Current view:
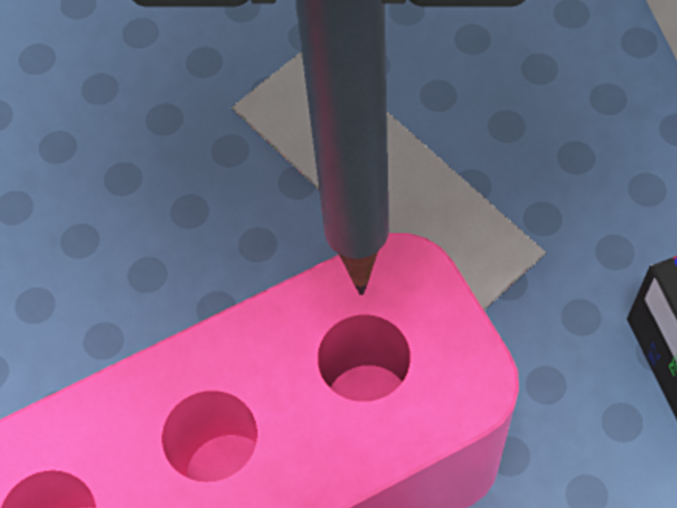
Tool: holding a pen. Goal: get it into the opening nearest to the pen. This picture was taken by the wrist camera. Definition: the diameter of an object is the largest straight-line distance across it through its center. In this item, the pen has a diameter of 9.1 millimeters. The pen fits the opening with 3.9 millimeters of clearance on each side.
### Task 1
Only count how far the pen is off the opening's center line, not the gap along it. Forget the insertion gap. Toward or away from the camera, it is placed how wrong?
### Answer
Too much toward the camera
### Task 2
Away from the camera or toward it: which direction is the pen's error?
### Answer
Toward the camera.
